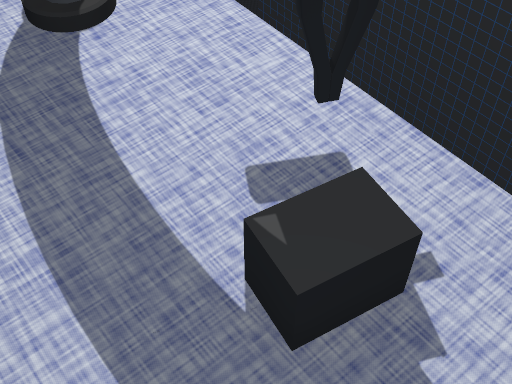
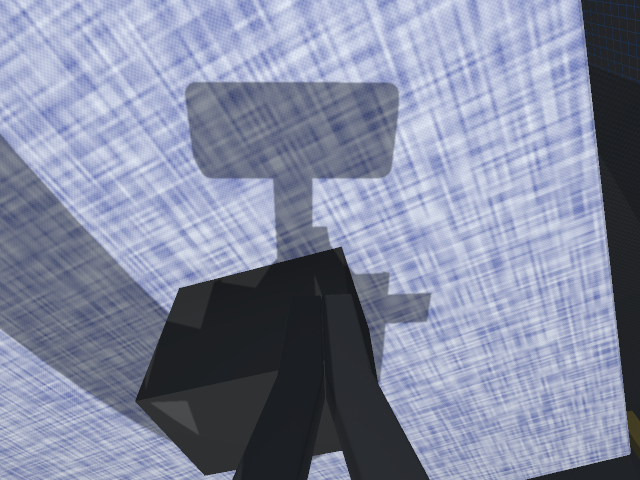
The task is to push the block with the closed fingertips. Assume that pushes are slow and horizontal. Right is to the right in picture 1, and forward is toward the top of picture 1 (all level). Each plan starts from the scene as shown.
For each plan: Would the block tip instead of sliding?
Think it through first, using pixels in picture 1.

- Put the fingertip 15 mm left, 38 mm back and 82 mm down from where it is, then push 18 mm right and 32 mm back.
Center of mass: (327, 257)
Path: (298, 220) to (327, 257)
The push is 7 mm up, and the edge of the base is 32 mm past the center of mass.
Tipping takes table friction over about 4.6, and most tables have less.
Answer: No

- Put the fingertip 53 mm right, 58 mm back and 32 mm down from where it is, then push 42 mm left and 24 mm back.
Center of mass: (327, 257)
Path: (413, 196) to (350, 226)
The push is 57 mm up, and the edge of the base is 43 mm past the center of mass.
Tipping takes table friction over about 0.8, and most tables have less.
Answer: No

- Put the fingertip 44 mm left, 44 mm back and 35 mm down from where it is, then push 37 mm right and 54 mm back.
Center of mass: (327, 257)
Path: (259, 183) to (321, 251)
The push is 54 mm up, and the edge of the base is 33 mm past the center of mass.
Tipping takes table friction over about 0.6, and most tables have less.
Answer: No

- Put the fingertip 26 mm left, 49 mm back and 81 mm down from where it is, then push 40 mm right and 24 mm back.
Center of mass: (327, 257)
Path: (284, 232) to (346, 260)
The push is 7 mm up, and the edge of the base is 35 mm past the center of mass.
Tipping takes table friction over about 5.0, and most tables have less.
Answer: No

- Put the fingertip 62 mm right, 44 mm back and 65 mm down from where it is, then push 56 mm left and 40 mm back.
Center of mass: (327, 257)
Path: (413, 212) to (336, 260)
The push is 23 mm up, and the edge of the base is 45 mm past the center of mass.
Tipping takes table friction over about 2.0, and most tables have less.
Answer: No
